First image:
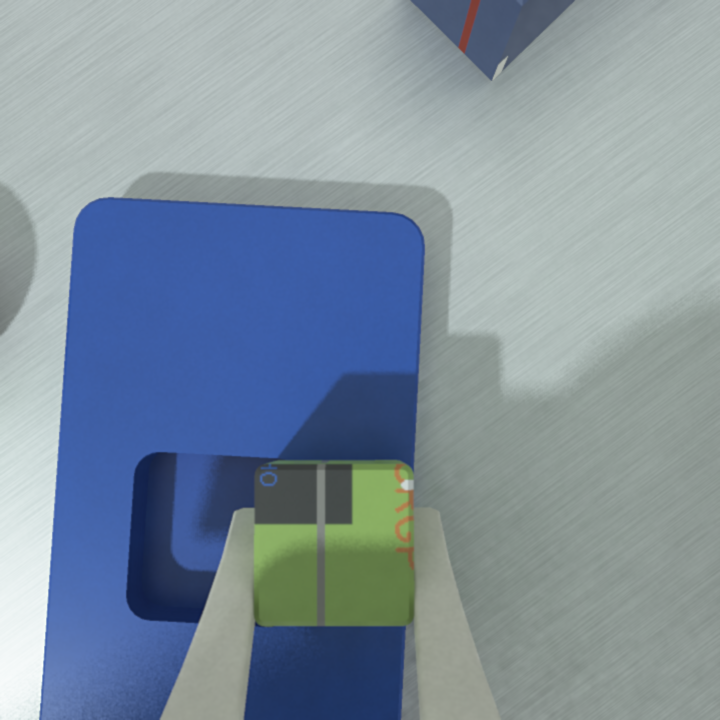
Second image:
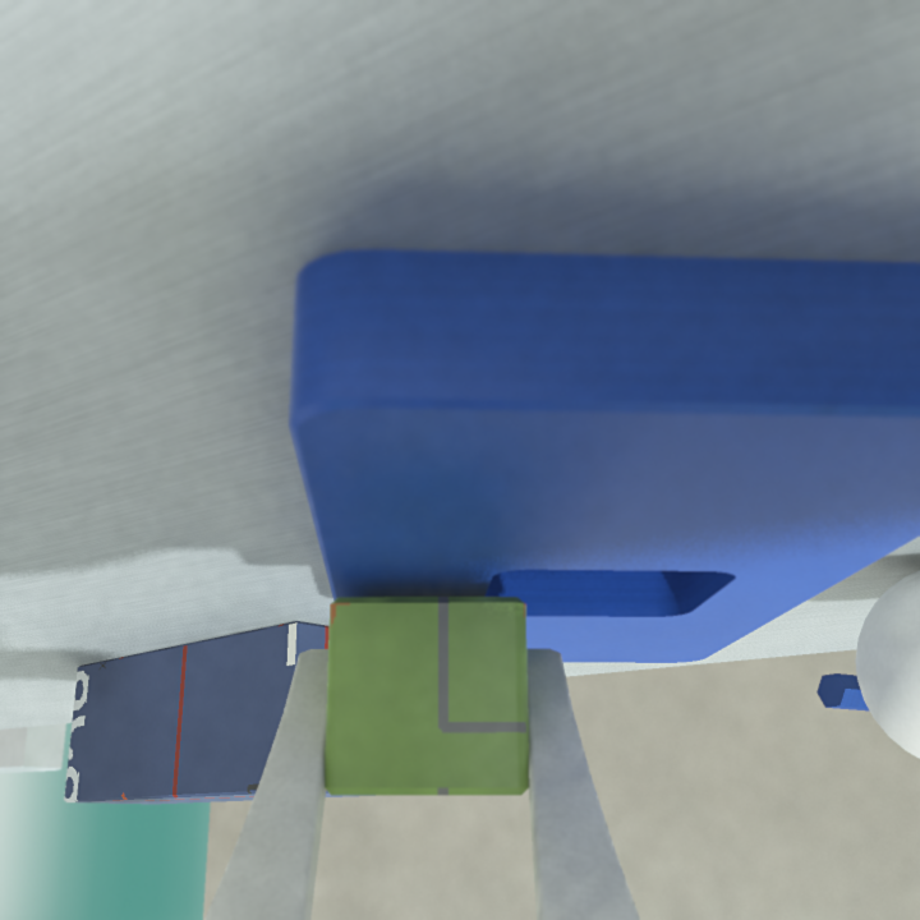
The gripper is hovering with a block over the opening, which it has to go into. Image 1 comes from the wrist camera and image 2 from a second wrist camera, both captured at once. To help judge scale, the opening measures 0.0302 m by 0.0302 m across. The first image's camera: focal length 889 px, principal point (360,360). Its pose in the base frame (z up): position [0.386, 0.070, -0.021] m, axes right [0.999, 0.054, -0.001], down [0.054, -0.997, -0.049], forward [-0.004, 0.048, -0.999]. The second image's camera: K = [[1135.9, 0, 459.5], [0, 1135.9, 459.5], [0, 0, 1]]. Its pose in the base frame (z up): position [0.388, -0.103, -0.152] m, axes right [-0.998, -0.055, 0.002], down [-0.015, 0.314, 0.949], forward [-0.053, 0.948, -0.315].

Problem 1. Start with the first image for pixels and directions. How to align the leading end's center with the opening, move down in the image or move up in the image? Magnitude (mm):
down, 2 mm
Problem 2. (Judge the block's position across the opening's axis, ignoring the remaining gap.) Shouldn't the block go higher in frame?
No
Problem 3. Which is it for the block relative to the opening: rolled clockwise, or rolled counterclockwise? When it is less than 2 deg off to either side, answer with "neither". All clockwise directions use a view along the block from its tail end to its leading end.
counterclockwise
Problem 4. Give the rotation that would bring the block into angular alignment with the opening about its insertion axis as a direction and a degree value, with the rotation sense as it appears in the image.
clockwise 3.3 deg
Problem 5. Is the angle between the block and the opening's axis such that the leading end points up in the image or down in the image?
down
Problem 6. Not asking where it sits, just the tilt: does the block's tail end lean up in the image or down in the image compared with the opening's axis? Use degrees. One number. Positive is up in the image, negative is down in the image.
2.2
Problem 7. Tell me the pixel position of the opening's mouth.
(213,539)
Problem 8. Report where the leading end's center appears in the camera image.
(337,529)
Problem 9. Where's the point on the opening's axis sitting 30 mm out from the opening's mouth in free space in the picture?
(179,570)
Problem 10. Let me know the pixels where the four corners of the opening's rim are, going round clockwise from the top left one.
(135,450), (302,459), (292,628), (124,619)
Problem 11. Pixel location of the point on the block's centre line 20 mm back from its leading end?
(334,542)
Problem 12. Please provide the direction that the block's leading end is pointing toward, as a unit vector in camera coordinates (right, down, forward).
[0.00, 0.09, 1.00]
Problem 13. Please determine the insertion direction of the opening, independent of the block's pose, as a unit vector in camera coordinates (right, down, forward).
[0.00, 0.05, 1.00]
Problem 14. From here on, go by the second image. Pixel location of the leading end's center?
(430,610)
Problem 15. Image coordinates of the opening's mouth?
(599,595)
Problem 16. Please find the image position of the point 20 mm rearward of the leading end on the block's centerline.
(429,766)
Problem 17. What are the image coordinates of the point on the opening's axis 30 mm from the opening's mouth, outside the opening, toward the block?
(609,834)
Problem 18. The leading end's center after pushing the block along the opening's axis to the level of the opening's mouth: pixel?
(430,599)
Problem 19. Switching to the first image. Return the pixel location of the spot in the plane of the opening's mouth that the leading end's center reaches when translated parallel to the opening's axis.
(338,527)
